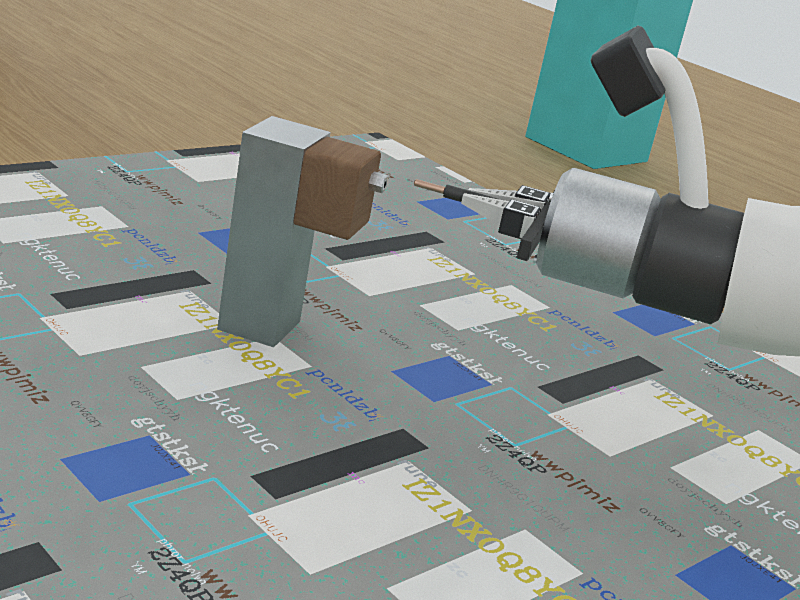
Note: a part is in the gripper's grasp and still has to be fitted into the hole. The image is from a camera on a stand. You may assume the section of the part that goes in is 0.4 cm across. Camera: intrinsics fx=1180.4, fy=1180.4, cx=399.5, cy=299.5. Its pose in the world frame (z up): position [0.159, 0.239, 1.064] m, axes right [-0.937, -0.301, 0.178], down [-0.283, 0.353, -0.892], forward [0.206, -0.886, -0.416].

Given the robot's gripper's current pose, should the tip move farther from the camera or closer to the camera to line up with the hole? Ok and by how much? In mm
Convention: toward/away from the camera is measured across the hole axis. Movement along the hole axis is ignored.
Can't tell exactly from this view: probably between 9 mm closer and 1 mm farther. I'd look again from closer, or from another side.
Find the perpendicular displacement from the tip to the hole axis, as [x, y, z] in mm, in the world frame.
[0.0, 2.6, -5.0]
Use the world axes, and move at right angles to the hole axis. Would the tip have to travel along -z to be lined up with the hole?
Yes
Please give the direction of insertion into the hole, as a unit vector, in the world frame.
[1.00, 0.00, 0.00]
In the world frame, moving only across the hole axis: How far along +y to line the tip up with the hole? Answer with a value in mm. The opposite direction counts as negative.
3
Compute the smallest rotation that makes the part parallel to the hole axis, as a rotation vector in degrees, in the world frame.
[0, 0, 0]
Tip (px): (414, 182)
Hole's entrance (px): (385, 184)
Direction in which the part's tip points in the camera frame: [-0.94, -0.28, 0.21]
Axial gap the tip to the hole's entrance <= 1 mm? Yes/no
No
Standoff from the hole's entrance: 16 mm
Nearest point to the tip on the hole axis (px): (411, 191)
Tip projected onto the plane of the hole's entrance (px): (388, 174)
